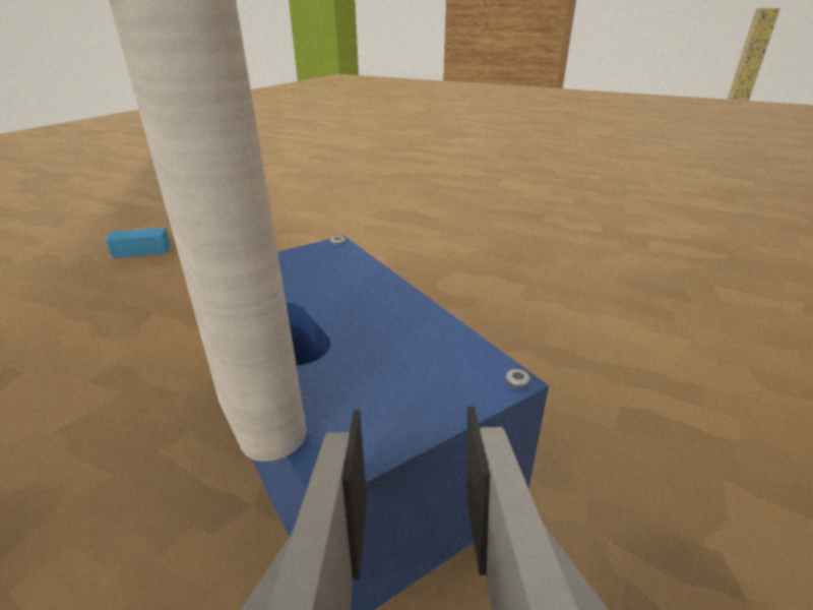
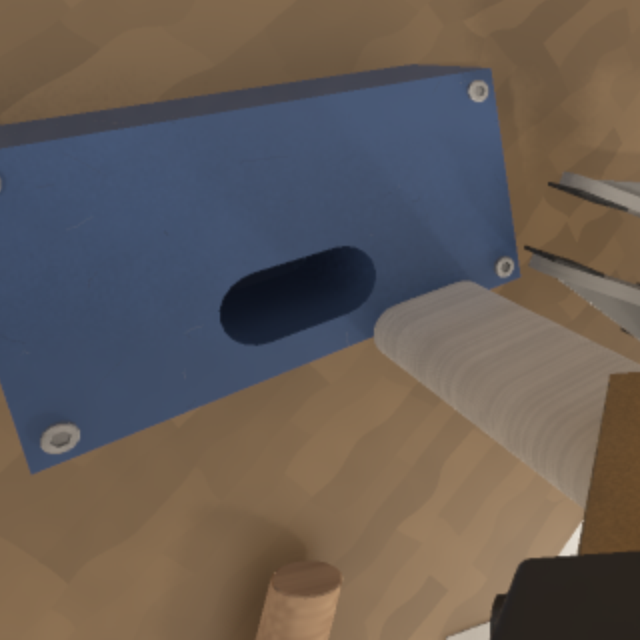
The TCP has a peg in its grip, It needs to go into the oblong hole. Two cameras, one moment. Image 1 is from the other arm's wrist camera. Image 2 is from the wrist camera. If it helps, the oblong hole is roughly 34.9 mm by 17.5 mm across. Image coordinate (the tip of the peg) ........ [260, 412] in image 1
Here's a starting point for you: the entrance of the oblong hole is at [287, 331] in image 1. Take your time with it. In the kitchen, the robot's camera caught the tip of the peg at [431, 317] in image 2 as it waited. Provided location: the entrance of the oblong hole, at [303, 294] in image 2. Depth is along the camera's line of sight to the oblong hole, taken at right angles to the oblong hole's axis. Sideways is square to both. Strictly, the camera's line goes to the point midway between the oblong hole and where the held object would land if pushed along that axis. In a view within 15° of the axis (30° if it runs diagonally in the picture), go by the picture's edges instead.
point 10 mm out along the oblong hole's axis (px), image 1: [282, 301]
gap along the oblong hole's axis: 1.0 mm
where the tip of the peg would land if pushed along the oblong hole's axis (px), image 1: [261, 415]
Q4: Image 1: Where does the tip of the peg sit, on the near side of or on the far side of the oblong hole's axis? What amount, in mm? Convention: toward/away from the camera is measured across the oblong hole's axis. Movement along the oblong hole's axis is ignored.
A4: near side, 32.6 mm
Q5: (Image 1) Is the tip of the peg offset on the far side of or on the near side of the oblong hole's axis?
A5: near side
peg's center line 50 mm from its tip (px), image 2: [533, 379]
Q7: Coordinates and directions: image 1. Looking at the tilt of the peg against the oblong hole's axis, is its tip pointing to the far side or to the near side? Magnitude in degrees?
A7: near side, 1.6°
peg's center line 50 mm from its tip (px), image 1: [213, 199]
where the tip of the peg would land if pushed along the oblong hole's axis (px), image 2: [429, 316]
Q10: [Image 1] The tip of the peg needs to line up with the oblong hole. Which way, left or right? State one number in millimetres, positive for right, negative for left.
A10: 10.1
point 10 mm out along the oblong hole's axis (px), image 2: [318, 304]
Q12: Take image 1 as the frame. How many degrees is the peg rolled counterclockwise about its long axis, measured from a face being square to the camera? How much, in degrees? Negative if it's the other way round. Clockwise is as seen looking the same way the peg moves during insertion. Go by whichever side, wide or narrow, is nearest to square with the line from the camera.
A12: 10.6
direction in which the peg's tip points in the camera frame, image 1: [0.01, 0.87, 0.49]
